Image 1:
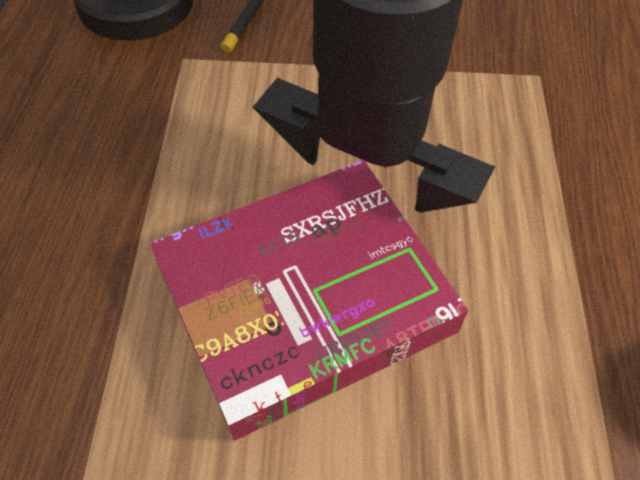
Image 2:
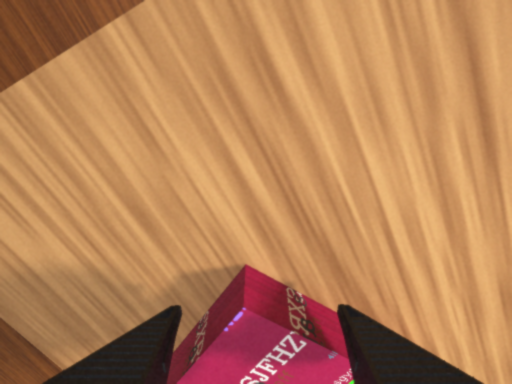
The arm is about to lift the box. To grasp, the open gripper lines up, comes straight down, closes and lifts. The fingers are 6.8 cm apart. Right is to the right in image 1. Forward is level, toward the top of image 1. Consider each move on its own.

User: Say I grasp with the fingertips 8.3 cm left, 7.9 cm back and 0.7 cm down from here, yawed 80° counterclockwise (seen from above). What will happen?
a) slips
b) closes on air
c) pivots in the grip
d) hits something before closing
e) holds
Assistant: d

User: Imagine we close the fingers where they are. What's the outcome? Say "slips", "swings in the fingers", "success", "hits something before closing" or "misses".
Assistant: slips

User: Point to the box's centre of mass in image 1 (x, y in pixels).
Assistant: [304, 287]
